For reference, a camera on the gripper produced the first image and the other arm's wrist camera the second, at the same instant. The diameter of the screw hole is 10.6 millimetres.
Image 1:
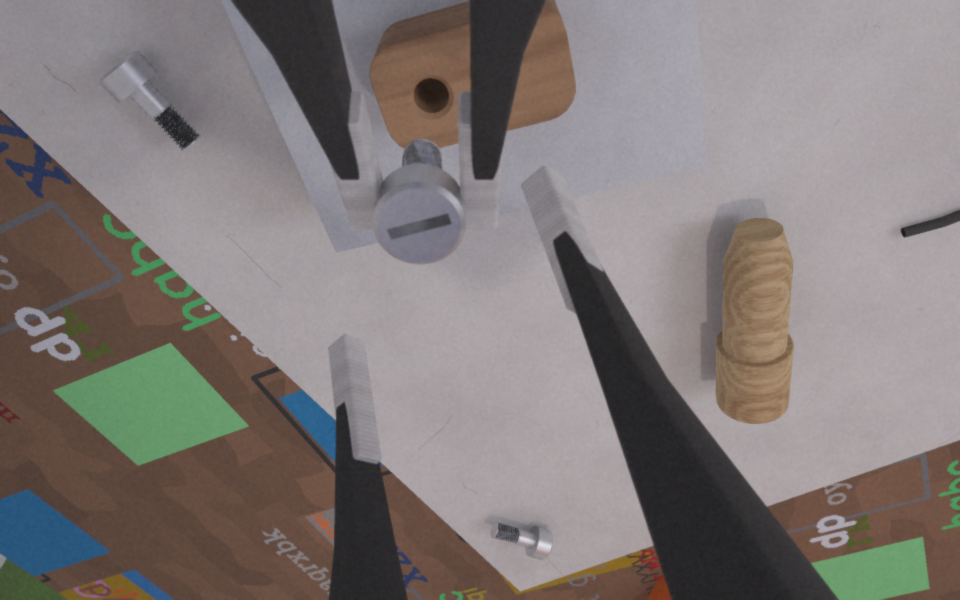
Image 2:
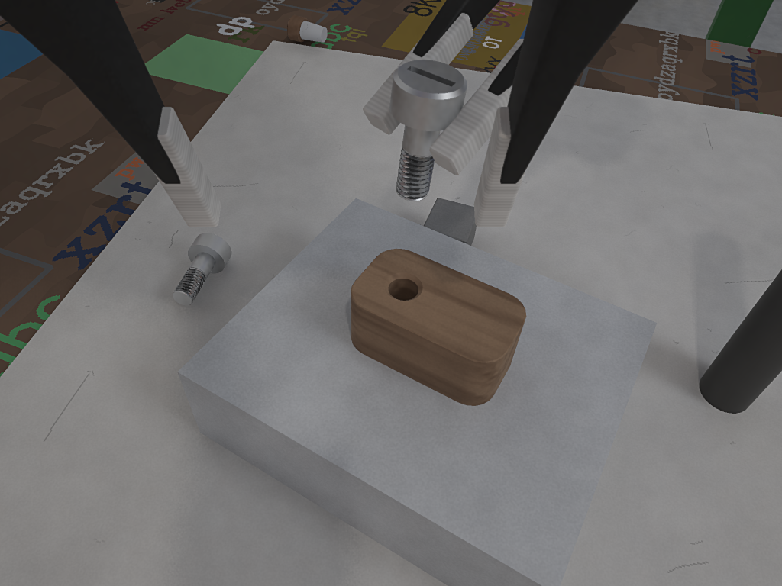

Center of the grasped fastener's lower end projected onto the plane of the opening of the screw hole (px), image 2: (403, 286)
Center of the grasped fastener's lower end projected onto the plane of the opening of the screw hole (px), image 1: (431, 97)
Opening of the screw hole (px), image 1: (431, 97)
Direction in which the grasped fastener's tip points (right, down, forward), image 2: [-0.11, 0.67, 0.73]
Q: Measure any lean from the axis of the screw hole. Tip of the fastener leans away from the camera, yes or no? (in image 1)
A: Yes
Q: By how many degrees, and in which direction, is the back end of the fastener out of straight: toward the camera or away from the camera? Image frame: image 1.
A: 3°, toward the camera
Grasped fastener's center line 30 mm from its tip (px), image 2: (427, 100)
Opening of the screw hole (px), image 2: (403, 286)
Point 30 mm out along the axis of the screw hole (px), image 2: (409, 220)
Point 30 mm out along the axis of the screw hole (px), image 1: (425, 138)
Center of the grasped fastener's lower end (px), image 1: (422, 157)
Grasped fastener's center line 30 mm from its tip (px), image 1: (419, 211)
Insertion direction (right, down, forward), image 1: [0.00, -0.60, 0.80]
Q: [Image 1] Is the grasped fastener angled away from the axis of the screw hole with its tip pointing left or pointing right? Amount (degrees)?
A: Left, 2°
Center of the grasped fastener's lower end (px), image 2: (411, 191)
